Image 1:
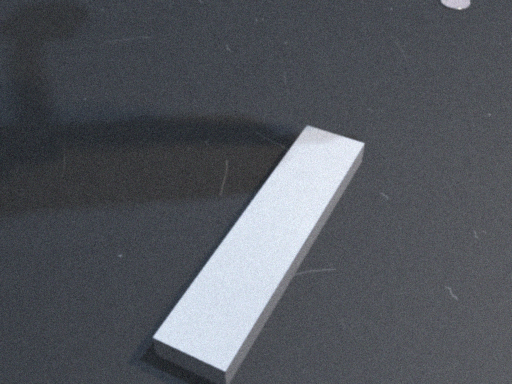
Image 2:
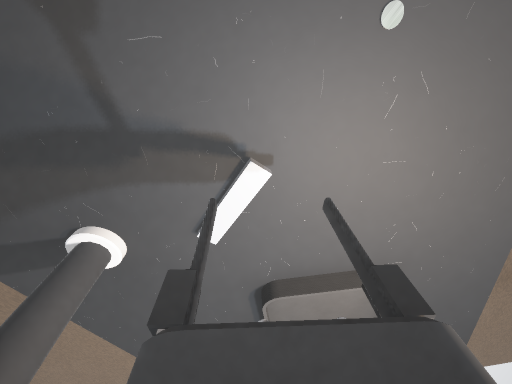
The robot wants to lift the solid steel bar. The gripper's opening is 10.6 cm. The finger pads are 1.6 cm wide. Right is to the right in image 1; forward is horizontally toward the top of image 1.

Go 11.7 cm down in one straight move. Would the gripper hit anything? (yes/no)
yes
